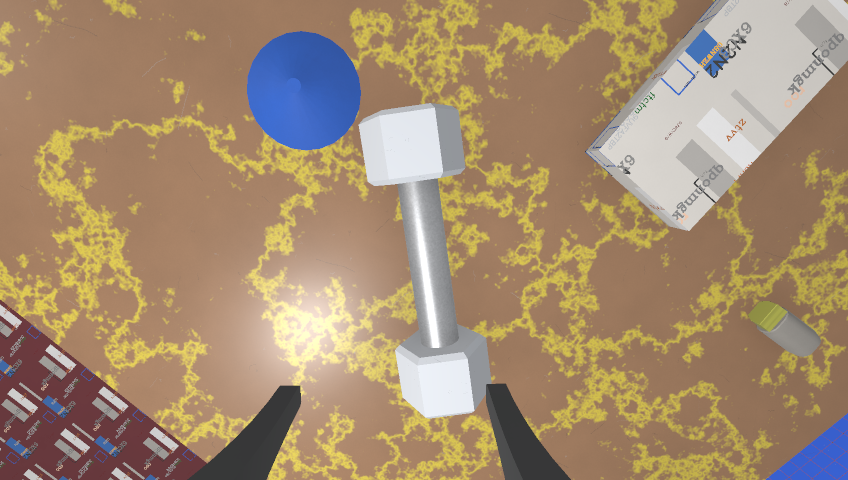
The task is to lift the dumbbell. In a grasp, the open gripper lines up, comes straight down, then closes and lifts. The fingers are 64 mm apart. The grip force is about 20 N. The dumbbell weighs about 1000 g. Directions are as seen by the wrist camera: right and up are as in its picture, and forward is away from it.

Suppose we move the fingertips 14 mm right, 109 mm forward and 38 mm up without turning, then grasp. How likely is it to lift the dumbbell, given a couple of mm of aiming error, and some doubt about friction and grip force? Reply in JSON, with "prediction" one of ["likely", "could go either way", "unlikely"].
{"prediction": "could go either way"}

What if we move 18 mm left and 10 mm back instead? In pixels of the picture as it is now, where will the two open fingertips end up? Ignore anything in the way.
[234, 405] and [434, 404]

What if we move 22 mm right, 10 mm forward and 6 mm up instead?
[369, 367] and [542, 366]
